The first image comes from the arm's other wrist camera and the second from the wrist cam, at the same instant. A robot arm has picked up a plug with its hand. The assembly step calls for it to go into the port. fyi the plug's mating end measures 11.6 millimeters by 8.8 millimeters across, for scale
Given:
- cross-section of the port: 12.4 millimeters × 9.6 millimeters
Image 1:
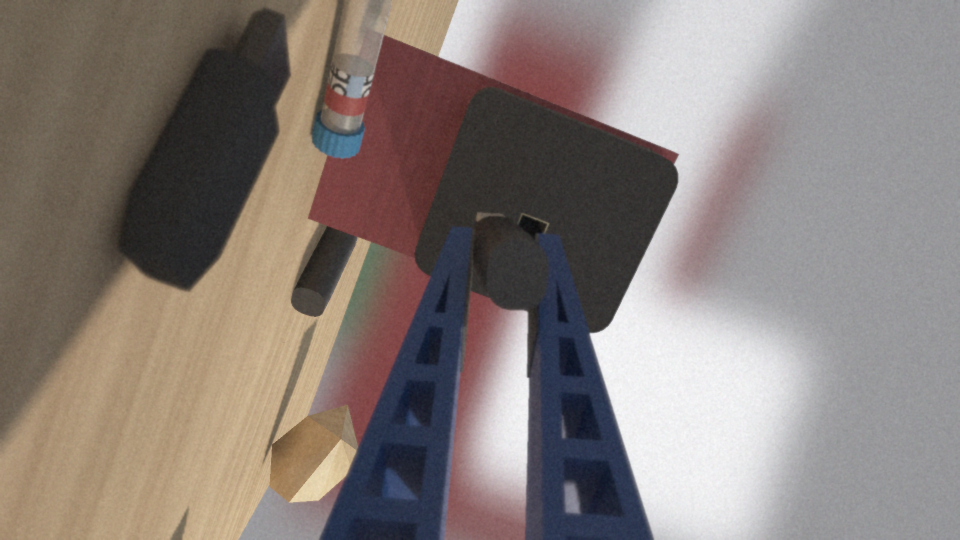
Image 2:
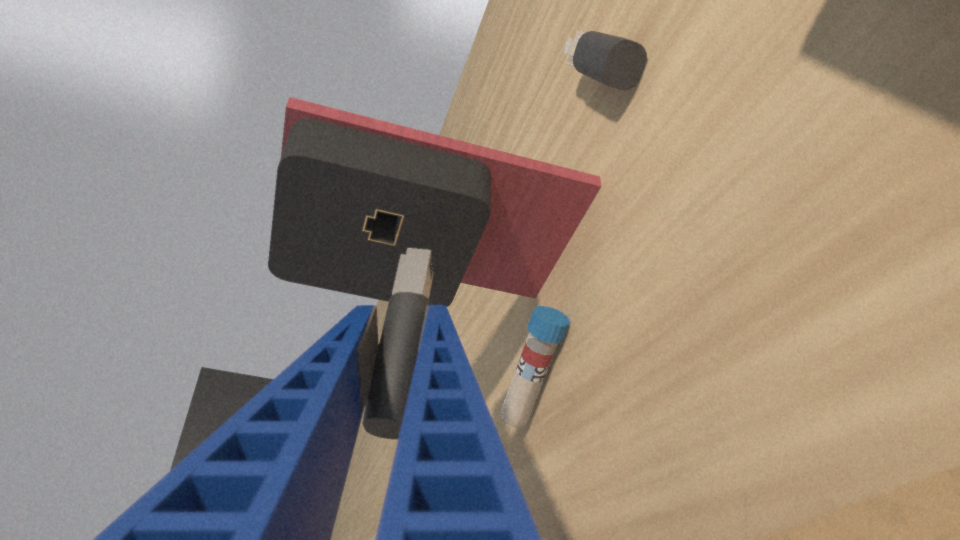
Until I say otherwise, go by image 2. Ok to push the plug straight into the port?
No. Tilt the plug's rear end 4° to the right and 8° toward the viewer, pivoting on its tip. Roll it 17° clockwise, as seen from its rear end. Move the plug 11.2 mm to the left and 1.1 mm toward the viewer. Then push it straight in.

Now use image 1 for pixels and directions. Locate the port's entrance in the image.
(526, 239)

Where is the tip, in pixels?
(487, 235)

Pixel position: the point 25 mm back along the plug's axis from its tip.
(500, 251)

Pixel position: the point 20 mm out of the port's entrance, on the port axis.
(531, 260)

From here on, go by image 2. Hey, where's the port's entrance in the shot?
(385, 227)

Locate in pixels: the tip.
(420, 260)

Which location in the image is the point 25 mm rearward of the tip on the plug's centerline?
(405, 336)

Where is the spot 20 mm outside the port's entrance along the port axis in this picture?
(377, 279)

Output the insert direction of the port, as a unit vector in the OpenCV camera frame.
[0.02, -0.75, 0.66]

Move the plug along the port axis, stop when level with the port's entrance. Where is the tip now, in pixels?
(423, 235)

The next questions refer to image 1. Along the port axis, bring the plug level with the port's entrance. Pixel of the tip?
(487, 226)

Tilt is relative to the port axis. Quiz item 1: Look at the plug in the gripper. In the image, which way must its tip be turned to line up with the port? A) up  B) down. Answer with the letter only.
A

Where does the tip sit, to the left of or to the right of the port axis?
Left
